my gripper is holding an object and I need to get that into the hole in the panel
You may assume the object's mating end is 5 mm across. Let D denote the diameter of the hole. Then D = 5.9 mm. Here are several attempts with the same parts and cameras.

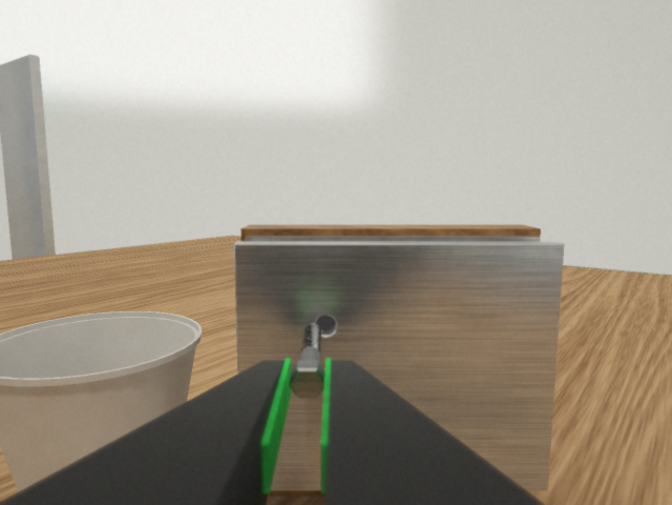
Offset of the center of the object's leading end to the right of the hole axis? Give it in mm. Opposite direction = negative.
-3
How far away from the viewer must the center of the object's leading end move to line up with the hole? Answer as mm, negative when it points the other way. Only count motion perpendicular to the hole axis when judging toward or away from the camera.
-1
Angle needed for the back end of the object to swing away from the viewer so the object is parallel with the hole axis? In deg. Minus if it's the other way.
-8
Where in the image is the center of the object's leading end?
x=313, y=331

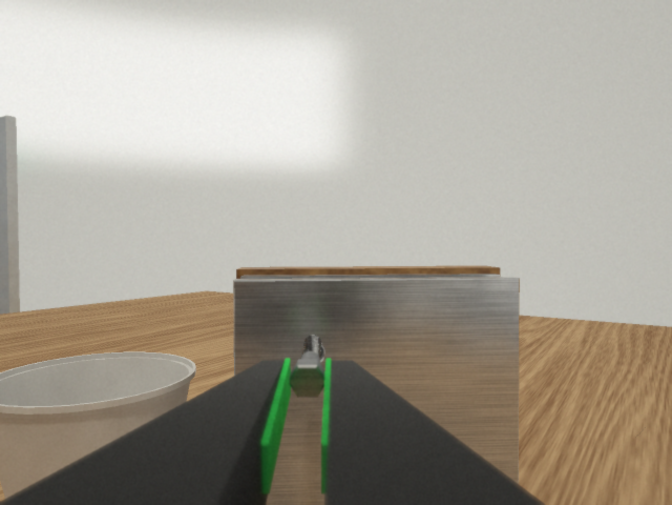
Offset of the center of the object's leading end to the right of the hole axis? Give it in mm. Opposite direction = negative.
-1
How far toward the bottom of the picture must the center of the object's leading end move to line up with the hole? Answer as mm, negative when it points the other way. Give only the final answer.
7
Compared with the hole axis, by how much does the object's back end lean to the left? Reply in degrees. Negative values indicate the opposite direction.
3
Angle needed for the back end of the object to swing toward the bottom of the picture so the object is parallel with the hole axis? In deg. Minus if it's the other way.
-7
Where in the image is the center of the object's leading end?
x=313, y=342

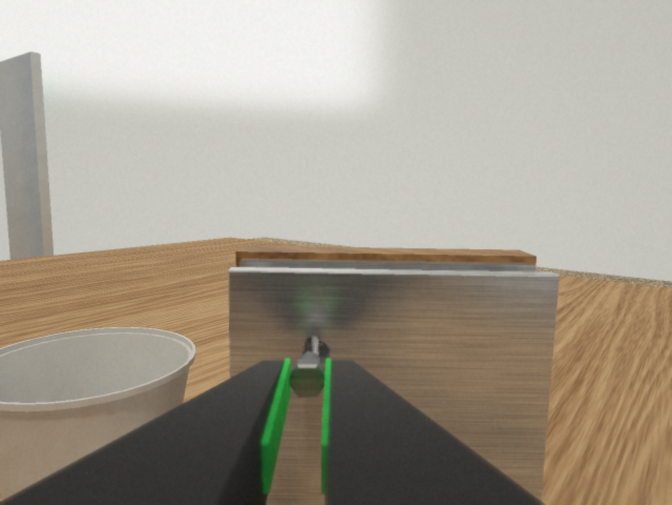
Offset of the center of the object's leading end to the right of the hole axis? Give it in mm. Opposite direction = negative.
-2
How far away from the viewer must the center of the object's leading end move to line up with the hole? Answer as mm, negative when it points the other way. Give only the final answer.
3
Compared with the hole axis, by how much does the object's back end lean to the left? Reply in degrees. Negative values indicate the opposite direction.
0
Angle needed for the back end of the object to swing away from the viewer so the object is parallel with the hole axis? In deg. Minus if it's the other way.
1
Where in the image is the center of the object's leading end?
x=313, y=343

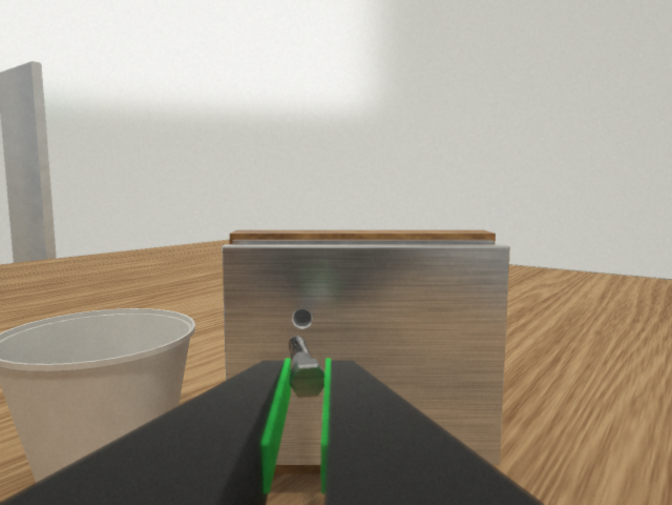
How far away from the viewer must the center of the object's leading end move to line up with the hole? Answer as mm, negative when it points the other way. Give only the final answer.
-1
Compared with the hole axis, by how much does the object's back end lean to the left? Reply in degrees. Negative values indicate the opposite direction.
-10
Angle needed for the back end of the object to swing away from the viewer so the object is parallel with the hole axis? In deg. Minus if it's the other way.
3
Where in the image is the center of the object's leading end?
x=296, y=343

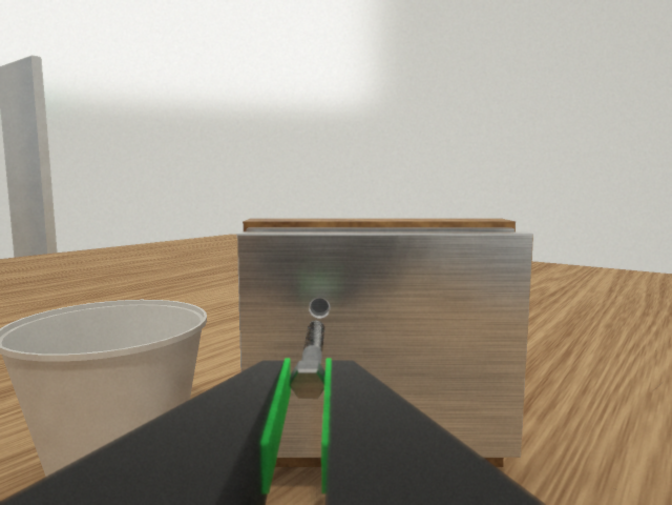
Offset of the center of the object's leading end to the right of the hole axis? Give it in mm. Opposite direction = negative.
0
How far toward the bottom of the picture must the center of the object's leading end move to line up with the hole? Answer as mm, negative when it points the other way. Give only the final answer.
-1
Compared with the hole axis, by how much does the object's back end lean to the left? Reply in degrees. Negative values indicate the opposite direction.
2
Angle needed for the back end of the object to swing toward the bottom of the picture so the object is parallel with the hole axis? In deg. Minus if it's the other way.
-11
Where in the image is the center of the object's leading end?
x=316, y=328

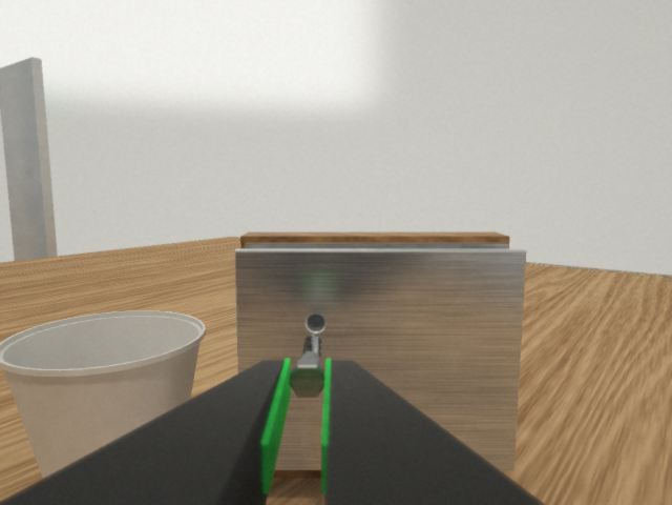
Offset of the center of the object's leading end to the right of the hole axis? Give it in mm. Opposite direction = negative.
0
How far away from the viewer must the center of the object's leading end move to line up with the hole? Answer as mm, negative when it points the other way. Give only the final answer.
0
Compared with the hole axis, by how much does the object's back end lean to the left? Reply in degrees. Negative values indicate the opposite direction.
0
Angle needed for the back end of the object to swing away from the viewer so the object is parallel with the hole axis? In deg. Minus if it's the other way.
0
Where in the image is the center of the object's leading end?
x=313, y=342

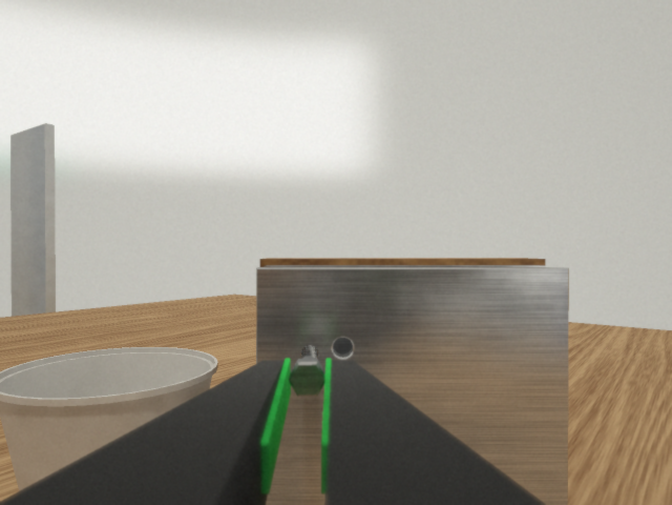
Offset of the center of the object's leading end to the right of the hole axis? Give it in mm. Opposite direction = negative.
-9
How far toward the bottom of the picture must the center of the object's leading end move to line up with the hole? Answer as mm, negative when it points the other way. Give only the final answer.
0
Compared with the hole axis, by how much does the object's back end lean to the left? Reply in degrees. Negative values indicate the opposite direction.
-2
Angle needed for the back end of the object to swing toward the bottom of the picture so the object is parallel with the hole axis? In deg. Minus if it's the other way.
0
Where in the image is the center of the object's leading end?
x=309, y=353

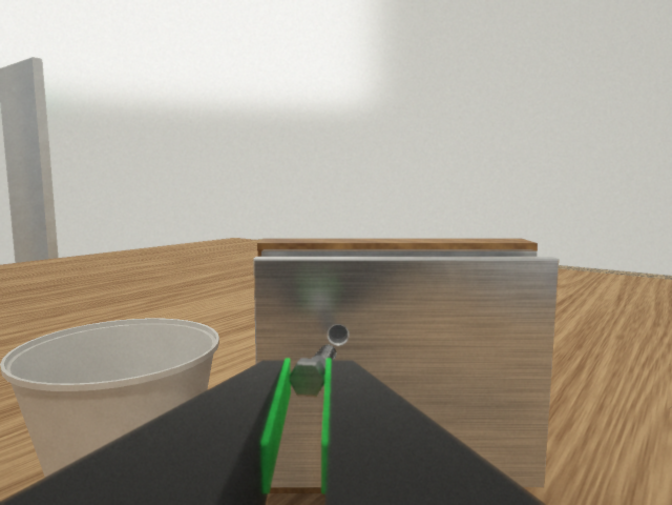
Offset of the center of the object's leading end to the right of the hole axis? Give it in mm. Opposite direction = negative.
-3
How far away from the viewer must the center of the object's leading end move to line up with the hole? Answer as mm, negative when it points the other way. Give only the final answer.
-1
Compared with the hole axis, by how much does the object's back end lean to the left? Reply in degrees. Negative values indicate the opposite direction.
9
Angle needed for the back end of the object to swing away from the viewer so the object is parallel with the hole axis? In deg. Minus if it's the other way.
7
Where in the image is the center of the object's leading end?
x=328, y=352
